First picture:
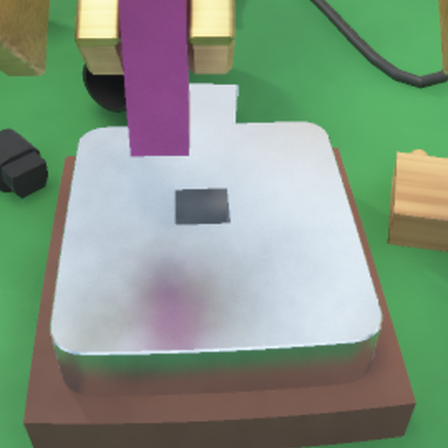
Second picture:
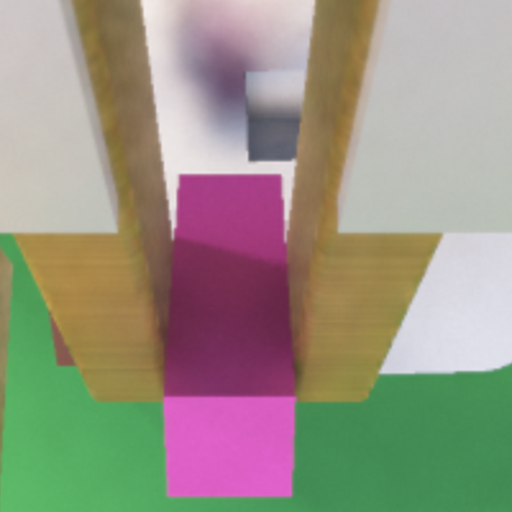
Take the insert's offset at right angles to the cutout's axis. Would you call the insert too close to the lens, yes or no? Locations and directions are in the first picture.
Yes
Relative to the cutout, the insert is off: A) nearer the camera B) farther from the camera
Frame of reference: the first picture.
A
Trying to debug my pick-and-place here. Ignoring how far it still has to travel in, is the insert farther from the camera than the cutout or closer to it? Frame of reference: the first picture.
Closer
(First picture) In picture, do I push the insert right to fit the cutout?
Yes
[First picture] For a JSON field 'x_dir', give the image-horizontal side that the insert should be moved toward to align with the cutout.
right
